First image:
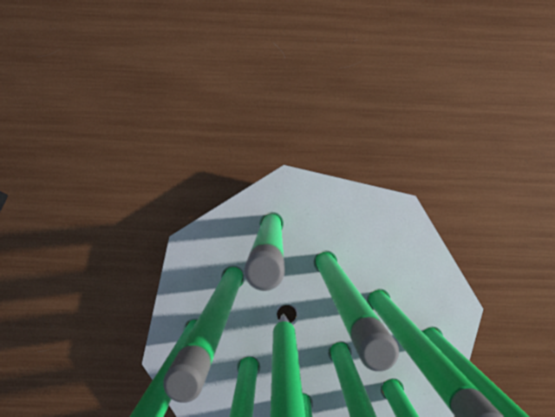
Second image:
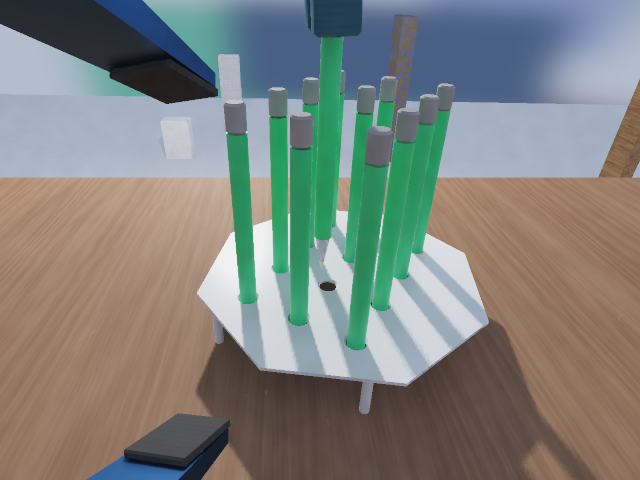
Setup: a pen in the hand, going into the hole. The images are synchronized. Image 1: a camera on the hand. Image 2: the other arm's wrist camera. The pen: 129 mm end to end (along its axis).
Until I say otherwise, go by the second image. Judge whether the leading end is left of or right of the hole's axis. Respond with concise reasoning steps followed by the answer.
Leading end at [321, 268], hole at [327, 284]
Gap along the axis ≈ 13.0 mm
Pushed straight in, it lands at [320, 287]
Its miss has a component of 7.3 px left
Scale that way ≈ 1.74 px/mm
Offset = 7.3 / 1.74 = 4.2 mm
So: Left

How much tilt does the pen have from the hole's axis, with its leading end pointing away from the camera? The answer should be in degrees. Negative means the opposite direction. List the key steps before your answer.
If it were straight, the pen would be seen about 54° from end-on
It's seen about 54° from end-on
Its back end leans 54 - 54 = 0°
So: 0

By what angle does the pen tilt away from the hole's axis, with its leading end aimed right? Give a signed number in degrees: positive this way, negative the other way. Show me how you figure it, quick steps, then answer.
Leading end at [321, 268]
50 mm back along its center line: [325, 185]
If it were straight, that would be at [325, 185]
The difference has a component of 0.0 px left
At about 2.04 px/mm, that's 0.0 / 2.04 = 0.0 mm
Its back end leans asin(0.0 / 50) = 0° that way
So: 0

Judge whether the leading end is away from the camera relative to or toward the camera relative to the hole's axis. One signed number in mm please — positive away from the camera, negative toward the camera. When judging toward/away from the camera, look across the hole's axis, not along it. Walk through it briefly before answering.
The second image: leading end at [321, 268], hole at [327, 284]
The first image: leading end at [283, 314], hole at [286, 315]
Let g be the gap along the axis, d the offset away from the second image's camera, and s the offset to the right in the second image
s ≈ -4.2 mm
In the second image it looks 8.7 mm out along the axis: 0.79 g + 0.61 d + 0.01 s = 8.7
In the first image it looks -1.5 mm across the axis (right is positive): 0.97 d - 0.23 s = -1.5
Solving: g = 13.0 mm, d = -2.5 mm
So: -2.5
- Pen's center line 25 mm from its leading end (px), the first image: [284, 335]
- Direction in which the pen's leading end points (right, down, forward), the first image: [0.00, -0.07, 1.00]
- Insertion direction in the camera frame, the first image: [0.00, -0.07, 1.00]
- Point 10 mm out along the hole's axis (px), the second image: [328, 270]
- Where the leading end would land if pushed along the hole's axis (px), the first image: [283, 306]
